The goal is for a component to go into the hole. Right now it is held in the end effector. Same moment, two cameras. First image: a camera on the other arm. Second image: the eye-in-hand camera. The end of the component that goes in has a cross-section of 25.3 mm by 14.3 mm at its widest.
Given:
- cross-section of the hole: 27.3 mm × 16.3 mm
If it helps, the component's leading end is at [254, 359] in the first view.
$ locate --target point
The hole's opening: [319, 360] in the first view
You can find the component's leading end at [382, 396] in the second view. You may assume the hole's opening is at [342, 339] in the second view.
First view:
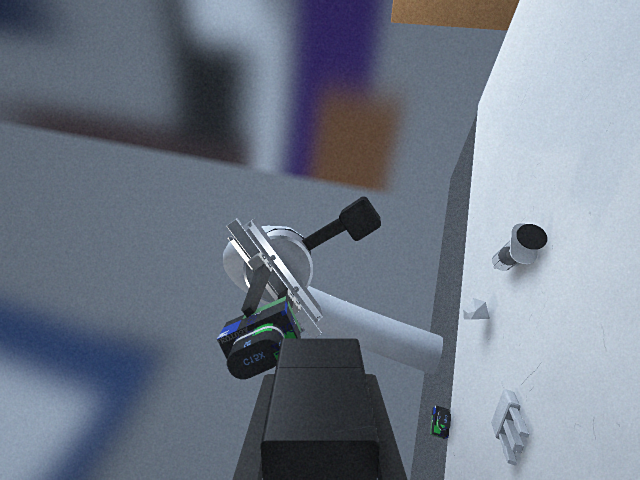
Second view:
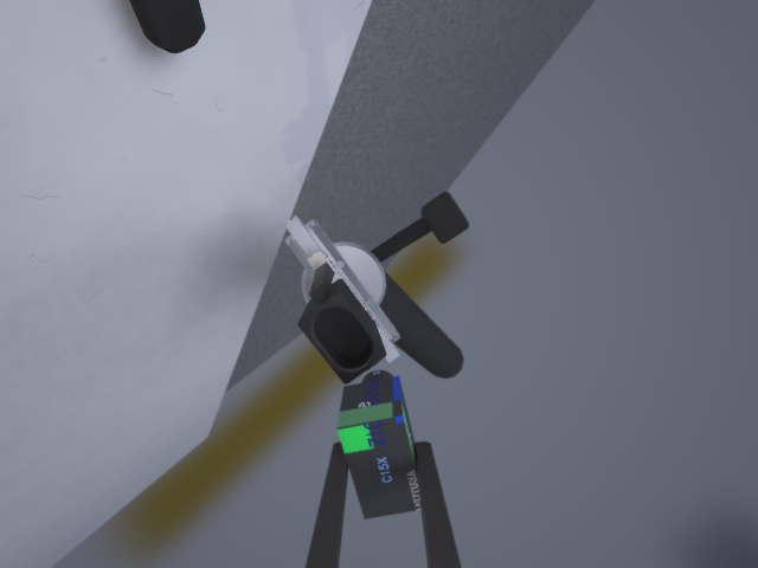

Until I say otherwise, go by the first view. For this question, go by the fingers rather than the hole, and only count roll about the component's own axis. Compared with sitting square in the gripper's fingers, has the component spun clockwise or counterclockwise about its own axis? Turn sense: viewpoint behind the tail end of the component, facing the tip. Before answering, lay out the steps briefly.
Across its tip, its midline runs from [229, 370] to [280, 348]
Square in the fingers, that would run from [232, 375] to [277, 343]
So it's rolled about 12° counterclockwise
So: counterclockwise

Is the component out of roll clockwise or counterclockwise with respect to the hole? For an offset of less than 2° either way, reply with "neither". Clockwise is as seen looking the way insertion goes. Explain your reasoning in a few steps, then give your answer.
Across its tip, its midline runs from [229, 370] to [280, 348]
Matched to the hole, that would run from [226, 360] to [282, 358]
So it's rolled about 23° clockwise
So: clockwise

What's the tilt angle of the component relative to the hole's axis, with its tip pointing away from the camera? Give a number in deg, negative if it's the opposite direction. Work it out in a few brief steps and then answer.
Tip at [254, 359]
30 mm back along its center line: [262, 331]
If it were straight, that would be at [266, 322]
The difference has a component of 9.1 px farther from the camera
At about 1.69 px/mm, that's 9.1 / 1.69 = 5.4 mm
Its tail end leans asin(5.4 / 30) = 10° that way, so its tip points closer to the camera
So: -10

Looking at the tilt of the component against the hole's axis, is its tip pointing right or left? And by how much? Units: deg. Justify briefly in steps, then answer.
Tip at [254, 359]
30 mm back along its center line: [262, 331]
If it were straight, that would be at [266, 322]
The difference has a component of 2.8 px left
At about 1.94 px/mm, that's 2.8 / 1.94 = 1.4 mm
Its tail end leans asin(1.4 / 30) = 3° that way, so its tip points right
So: 3° right

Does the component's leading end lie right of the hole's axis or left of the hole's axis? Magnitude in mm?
27.3 mm left

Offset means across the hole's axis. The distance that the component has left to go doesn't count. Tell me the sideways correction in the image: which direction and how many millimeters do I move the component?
Right, 27.3 mm

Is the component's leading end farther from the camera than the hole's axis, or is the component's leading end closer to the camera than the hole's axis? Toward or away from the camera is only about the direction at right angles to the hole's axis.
farther
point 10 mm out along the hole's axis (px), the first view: [319, 346]
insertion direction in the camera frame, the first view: [0.00, 0.29, -0.96]
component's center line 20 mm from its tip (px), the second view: [382, 429]
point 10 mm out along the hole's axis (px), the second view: [342, 346]
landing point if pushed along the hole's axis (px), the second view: [381, 394]
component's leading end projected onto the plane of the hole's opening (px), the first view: [253, 362]
